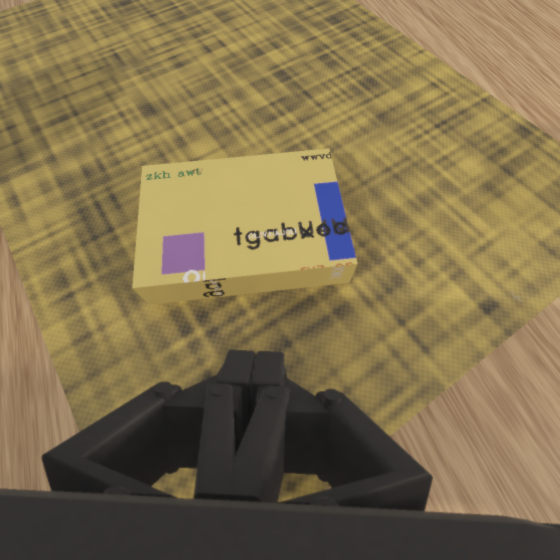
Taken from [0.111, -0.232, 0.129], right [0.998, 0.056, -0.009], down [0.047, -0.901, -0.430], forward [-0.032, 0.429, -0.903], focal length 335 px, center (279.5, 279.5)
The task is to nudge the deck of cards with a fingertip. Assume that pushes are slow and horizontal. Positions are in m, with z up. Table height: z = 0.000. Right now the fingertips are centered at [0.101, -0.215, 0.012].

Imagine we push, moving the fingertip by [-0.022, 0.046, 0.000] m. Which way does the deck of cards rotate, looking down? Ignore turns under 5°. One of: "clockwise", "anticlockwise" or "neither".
clockwise

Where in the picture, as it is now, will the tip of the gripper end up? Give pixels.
[211, 260]

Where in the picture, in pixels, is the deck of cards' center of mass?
[243, 222]

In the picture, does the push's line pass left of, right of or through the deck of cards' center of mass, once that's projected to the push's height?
Left of it
